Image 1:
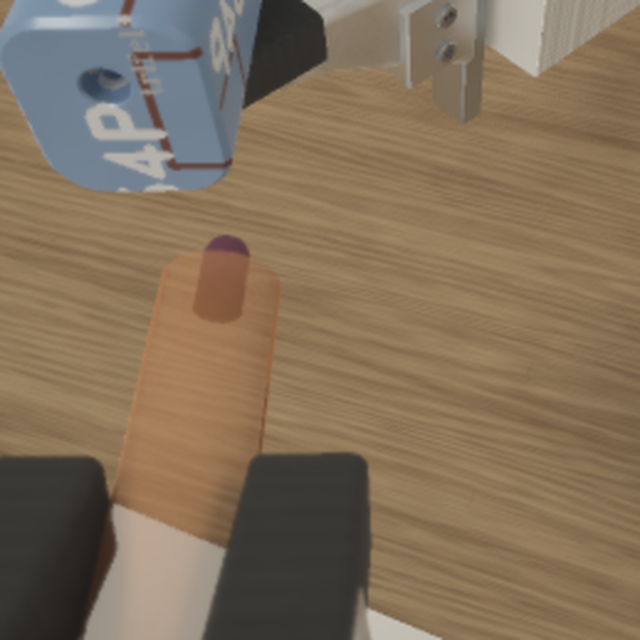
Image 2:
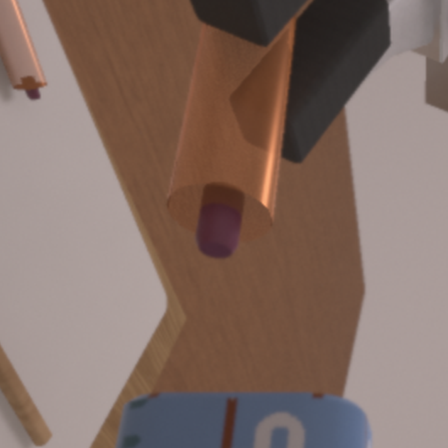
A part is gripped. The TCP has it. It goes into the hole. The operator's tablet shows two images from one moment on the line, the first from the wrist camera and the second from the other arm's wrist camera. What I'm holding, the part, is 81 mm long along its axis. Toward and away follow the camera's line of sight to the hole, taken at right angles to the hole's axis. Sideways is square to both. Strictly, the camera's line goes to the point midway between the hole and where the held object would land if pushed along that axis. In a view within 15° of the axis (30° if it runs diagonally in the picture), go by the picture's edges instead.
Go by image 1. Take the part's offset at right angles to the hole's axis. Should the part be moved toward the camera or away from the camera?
toward the camera
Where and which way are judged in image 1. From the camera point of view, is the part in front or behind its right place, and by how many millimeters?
Behind, 2 mm
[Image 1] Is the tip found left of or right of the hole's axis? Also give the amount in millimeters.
16 mm right
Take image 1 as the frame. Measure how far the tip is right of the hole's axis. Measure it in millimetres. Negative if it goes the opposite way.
+16
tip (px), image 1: (228, 245)
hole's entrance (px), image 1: (105, 88)
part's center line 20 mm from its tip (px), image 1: (197, 429)
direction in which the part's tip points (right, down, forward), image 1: [-0.01, -0.75, 0.66]
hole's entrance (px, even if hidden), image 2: (295, 418)
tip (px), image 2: (215, 250)
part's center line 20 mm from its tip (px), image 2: (236, 114)
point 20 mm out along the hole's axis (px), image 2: (307, 278)
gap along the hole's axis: 16 mm
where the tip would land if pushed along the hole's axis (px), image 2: (195, 382)
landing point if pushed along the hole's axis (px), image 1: (247, 134)
